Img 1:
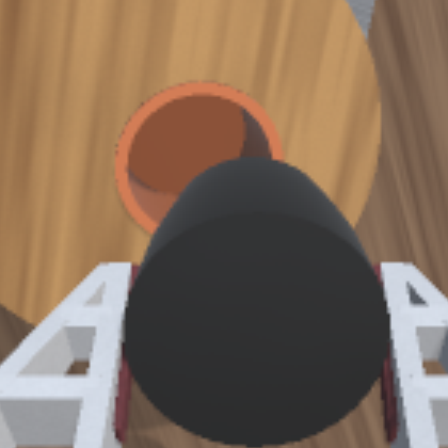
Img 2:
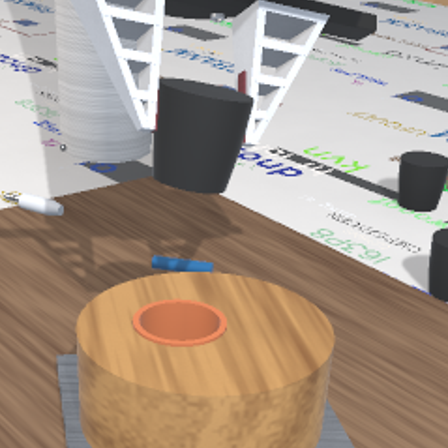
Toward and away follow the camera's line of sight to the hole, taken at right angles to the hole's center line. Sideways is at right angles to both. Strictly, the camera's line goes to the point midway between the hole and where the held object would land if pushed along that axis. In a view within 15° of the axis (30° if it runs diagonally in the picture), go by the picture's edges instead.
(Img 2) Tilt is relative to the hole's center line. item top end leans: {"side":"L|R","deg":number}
{"side":"R","deg":9}
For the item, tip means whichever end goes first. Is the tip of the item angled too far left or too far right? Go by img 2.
Too far left
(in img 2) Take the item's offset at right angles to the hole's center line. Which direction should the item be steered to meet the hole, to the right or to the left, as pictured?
It should be steered to the left.
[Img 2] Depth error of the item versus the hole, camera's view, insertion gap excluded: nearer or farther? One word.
nearer
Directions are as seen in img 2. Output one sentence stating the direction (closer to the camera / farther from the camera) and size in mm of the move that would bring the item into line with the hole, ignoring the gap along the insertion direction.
Move it 4 mm farther from the camera.
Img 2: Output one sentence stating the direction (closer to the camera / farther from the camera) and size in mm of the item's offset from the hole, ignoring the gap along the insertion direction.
The item is 4 mm closer to the camera.
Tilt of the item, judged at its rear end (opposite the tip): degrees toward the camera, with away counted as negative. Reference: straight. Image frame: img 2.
-6°
